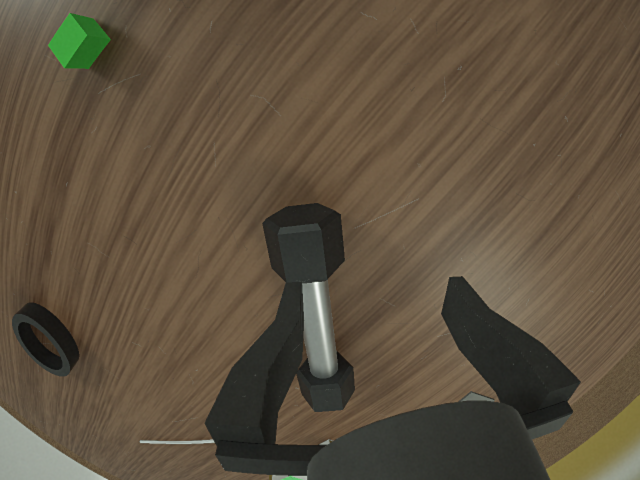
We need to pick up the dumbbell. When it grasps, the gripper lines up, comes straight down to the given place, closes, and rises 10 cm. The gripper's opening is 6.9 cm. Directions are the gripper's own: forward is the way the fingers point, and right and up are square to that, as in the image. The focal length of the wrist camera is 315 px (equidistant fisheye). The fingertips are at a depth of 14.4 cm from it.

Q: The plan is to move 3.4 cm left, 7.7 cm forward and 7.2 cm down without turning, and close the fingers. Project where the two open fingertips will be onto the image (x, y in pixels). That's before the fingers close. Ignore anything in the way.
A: (267, 318) and (354, 317)

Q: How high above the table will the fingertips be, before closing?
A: 1.0 cm

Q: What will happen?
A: It's held firmly, and lifts cleanly.

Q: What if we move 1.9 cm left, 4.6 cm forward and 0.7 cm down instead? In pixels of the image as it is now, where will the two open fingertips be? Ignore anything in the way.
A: (275, 267) and (388, 264)

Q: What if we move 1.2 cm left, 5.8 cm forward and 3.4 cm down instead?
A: (291, 291) and (391, 289)

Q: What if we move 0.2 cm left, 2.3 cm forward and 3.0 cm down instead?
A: (303, 320) and (419, 315)

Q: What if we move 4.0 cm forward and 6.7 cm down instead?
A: (309, 345) and (407, 340)
